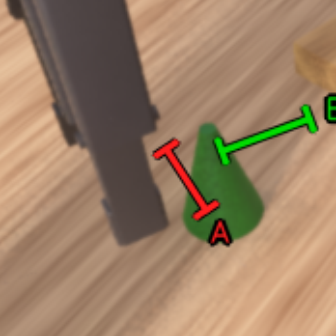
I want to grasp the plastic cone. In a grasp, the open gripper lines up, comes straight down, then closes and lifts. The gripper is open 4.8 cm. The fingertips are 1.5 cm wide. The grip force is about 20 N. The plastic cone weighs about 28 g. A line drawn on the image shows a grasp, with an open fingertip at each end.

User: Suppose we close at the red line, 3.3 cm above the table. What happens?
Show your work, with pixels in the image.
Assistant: Open fingertips: (166, 148) and (206, 210)
Way in: clear.
The fingers overlap it by 0.9 cm from their tips.
They meet a corner or a slope.
That's too steep for friction to hold.
Answer: It slips out as the fingers close.
